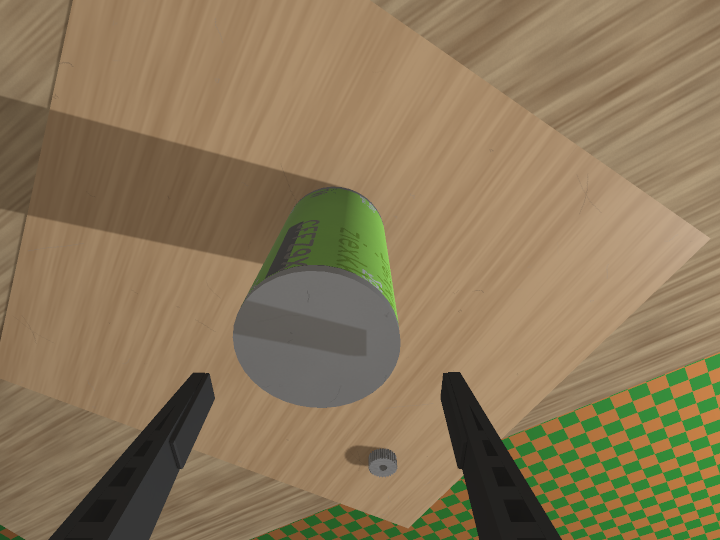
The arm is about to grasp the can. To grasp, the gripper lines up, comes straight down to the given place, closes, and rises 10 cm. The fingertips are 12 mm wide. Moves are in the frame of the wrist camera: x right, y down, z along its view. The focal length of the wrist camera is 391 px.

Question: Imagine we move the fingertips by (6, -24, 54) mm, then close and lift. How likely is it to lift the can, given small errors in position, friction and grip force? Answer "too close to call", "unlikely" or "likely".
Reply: too close to call

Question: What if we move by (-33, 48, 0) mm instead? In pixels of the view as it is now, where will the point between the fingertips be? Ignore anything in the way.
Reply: (236, 513)

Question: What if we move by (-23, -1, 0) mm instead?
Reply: (265, 381)

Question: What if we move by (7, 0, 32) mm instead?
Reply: (348, 365)
